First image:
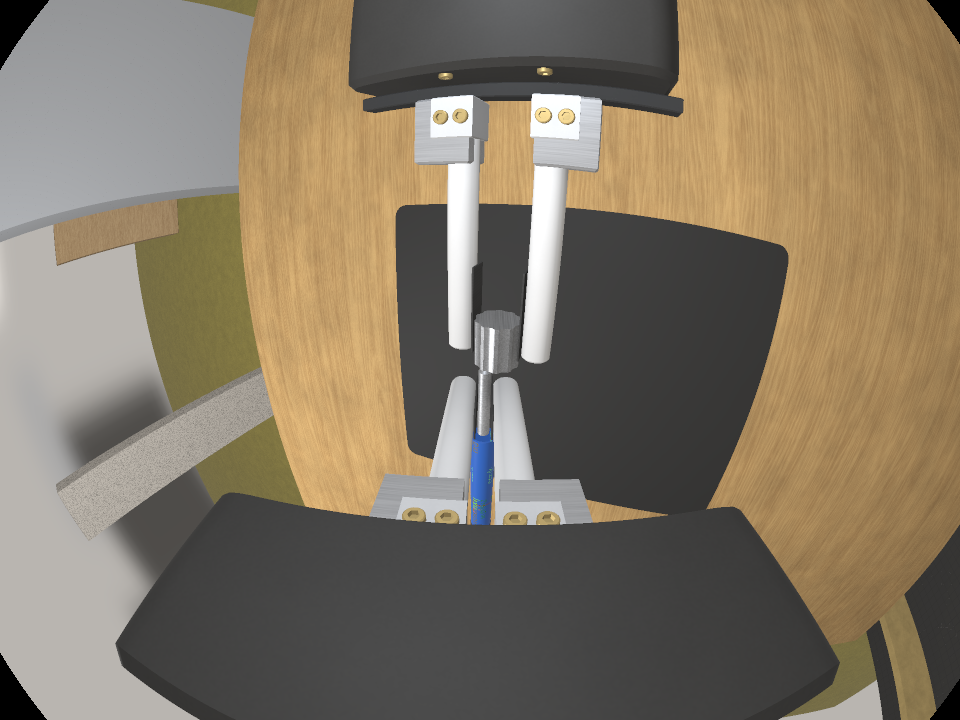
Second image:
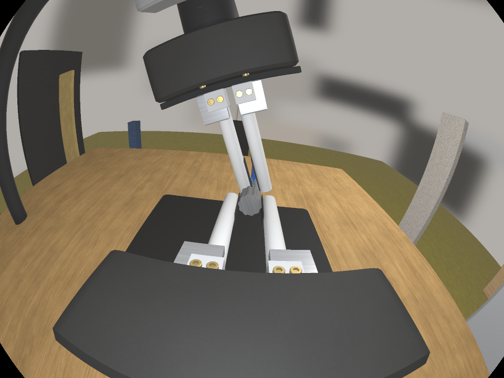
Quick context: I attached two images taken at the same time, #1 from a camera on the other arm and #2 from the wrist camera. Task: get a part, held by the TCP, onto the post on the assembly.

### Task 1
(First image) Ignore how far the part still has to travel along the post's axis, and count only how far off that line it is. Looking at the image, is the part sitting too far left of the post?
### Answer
No

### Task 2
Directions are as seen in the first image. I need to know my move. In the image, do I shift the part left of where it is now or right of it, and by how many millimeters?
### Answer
Left of it, 5 mm

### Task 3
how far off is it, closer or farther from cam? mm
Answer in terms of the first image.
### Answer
closer, 1 mm

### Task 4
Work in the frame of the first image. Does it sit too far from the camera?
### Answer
No.

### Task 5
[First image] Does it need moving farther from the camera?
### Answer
Yes.
